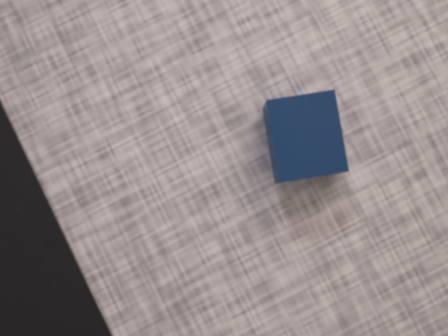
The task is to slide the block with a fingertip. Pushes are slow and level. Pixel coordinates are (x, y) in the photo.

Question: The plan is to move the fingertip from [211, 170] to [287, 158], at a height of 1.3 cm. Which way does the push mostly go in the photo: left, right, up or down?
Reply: right

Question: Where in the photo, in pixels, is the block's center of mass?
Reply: [303, 138]

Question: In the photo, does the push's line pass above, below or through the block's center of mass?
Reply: Below it

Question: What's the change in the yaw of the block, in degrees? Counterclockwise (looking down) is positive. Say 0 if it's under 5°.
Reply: 7
